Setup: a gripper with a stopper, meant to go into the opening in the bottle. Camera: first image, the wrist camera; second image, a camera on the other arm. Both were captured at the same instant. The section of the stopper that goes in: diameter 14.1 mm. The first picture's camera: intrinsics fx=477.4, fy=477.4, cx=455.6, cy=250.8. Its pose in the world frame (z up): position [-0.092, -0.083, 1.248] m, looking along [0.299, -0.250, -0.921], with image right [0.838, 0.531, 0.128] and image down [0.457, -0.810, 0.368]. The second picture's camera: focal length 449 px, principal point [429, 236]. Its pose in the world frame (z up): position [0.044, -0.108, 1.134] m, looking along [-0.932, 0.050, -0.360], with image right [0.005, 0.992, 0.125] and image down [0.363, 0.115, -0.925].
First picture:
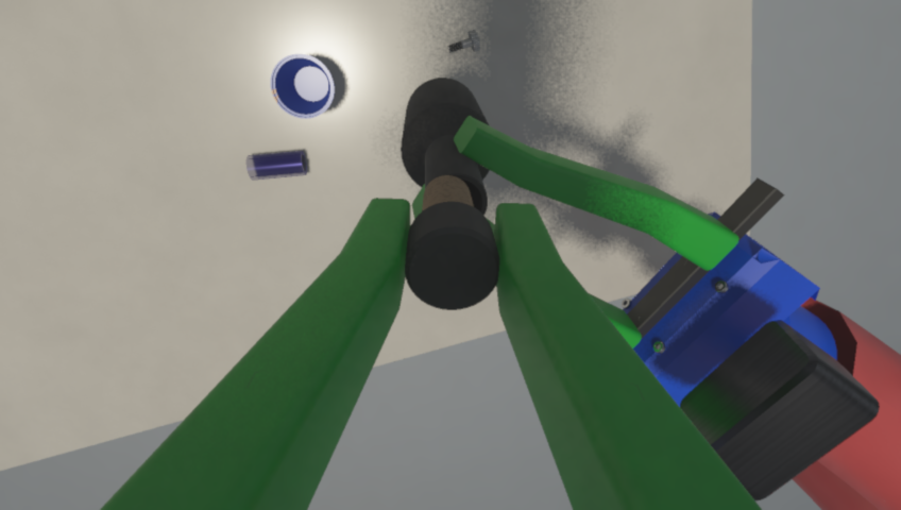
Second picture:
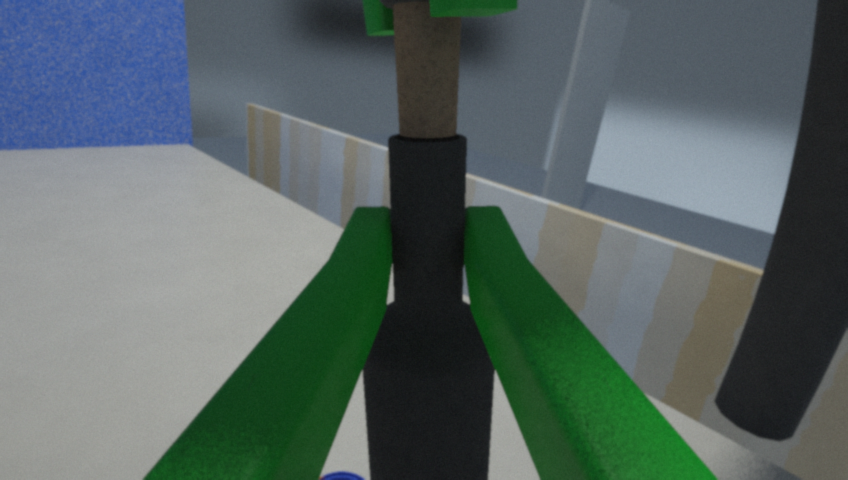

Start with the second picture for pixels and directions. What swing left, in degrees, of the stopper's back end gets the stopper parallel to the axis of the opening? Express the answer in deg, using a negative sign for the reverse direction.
0
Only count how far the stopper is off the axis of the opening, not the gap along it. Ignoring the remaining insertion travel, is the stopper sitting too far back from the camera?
Yes.
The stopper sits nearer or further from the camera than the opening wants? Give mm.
Further, 3.4 mm.
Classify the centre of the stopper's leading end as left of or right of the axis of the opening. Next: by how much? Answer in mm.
0.1 mm right
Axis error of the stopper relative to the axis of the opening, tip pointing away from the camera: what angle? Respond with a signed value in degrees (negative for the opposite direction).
-1
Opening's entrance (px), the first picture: [456, 203]
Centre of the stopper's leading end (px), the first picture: [446, 197]
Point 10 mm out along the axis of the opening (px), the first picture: [459, 218]
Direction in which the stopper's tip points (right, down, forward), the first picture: [-0.05, -0.47, 0.88]
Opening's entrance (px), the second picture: [427, 137]
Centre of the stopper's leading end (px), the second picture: [427, 133]
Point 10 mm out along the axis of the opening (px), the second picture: [427, 90]
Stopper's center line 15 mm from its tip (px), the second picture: [427, 63]
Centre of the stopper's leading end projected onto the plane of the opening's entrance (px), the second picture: [427, 134]
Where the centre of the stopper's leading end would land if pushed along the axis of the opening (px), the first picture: [446, 197]
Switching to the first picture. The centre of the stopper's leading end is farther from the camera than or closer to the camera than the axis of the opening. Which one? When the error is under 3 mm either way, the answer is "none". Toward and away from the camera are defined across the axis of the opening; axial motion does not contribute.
none
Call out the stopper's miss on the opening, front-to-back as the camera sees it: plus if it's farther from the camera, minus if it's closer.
-2.3 mm
